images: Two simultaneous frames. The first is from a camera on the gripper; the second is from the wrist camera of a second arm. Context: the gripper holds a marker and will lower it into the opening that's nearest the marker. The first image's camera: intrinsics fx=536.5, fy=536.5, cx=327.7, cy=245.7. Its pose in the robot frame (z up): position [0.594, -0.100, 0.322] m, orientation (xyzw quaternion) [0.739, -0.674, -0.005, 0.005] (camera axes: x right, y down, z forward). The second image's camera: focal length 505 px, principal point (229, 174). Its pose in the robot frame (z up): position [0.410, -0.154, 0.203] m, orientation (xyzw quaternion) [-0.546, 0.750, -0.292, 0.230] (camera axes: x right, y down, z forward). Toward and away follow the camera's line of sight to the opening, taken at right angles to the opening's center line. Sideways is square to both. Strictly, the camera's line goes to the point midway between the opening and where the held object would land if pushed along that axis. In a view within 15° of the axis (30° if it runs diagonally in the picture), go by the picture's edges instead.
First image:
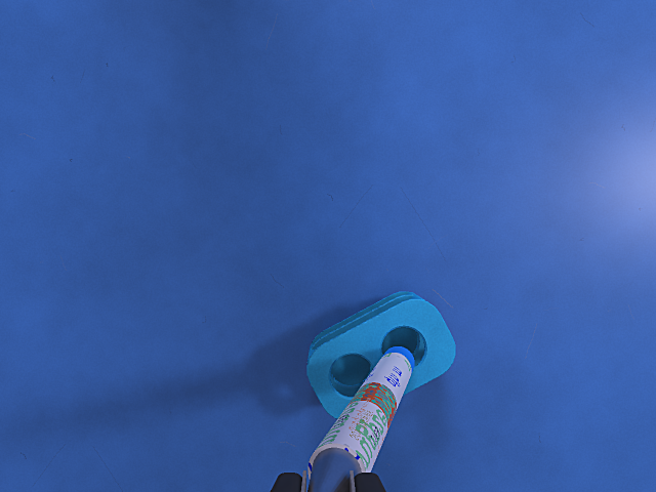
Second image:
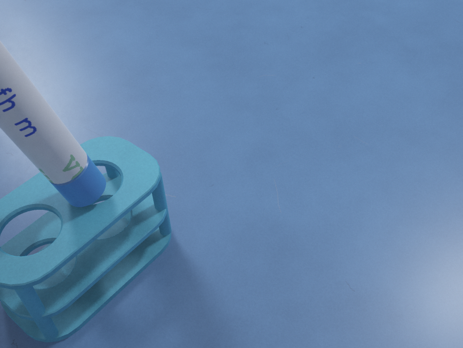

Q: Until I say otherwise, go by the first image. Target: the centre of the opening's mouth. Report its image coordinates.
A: (403, 349)

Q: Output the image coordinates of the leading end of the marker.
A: (398, 361)

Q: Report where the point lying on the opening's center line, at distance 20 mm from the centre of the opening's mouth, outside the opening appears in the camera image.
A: (410, 358)

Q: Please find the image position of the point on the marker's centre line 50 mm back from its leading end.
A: (382, 391)

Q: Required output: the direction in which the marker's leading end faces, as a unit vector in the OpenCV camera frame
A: [0.25, -0.02, 0.97]

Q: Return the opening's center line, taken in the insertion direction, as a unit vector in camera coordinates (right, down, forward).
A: [0.00, -0.01, 1.00]

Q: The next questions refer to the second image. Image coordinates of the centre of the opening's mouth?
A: (92, 181)

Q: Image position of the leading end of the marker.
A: (87, 190)

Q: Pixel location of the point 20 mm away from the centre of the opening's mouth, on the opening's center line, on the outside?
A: (79, 141)

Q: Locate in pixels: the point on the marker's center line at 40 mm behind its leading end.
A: (23, 113)

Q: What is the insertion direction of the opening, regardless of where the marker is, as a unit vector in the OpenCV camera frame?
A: [0.03, 0.69, 0.72]

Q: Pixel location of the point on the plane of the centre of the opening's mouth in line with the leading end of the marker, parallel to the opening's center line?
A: (88, 194)

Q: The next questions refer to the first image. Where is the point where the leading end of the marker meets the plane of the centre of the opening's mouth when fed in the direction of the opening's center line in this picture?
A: (398, 360)

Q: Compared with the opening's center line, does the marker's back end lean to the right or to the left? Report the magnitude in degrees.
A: left, 15°

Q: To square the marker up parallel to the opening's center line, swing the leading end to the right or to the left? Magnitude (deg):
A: left, 15°

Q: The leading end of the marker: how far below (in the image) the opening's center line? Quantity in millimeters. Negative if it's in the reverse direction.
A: +5.5

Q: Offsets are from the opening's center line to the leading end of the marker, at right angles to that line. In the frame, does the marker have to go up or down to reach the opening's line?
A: It has to go up in the frame.

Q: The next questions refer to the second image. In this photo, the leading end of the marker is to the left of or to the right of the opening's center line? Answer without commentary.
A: left

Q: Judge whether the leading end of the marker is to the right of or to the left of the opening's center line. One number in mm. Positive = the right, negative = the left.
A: -2.6
